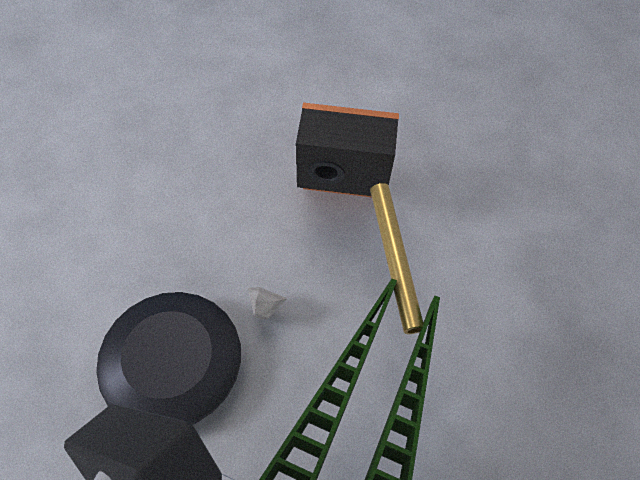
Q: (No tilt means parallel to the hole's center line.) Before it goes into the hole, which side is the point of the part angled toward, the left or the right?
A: It's angled toward the left.
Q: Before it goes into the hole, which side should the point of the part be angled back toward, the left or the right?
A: It should be angled back toward the right.
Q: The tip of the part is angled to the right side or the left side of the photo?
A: It is angled to the left side.
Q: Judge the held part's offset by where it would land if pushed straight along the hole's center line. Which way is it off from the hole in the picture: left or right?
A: Right
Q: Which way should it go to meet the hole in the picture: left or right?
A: Left
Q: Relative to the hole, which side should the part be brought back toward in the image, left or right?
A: Left
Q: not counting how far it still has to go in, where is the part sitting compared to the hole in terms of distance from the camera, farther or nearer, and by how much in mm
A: nearer, 6.1 mm
